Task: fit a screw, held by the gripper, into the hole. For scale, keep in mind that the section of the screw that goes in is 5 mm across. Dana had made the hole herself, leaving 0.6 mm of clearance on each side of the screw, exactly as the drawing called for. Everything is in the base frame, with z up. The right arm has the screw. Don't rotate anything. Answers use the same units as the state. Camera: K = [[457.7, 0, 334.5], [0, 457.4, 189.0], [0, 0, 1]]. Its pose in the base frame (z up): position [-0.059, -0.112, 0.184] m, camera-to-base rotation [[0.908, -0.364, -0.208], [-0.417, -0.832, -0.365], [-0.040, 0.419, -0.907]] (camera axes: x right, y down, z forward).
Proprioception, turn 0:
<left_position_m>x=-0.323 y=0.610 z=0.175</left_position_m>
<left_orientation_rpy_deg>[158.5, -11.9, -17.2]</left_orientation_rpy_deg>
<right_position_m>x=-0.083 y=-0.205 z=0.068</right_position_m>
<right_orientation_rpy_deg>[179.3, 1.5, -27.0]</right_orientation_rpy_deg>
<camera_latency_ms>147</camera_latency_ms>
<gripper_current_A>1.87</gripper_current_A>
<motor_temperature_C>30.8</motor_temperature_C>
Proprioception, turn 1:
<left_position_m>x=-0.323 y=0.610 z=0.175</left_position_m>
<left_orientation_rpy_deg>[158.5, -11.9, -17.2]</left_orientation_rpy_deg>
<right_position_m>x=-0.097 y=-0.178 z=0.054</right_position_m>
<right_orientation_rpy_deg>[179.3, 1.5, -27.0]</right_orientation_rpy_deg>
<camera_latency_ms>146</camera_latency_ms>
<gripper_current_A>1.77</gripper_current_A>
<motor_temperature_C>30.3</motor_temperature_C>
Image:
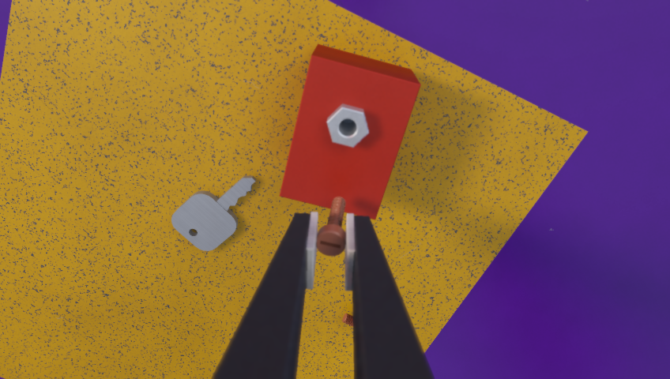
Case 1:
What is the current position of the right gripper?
x=-0.097 y=-0.178 z=0.054
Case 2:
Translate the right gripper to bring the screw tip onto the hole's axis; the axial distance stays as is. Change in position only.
x=0.014 y=0.024 z=0.000
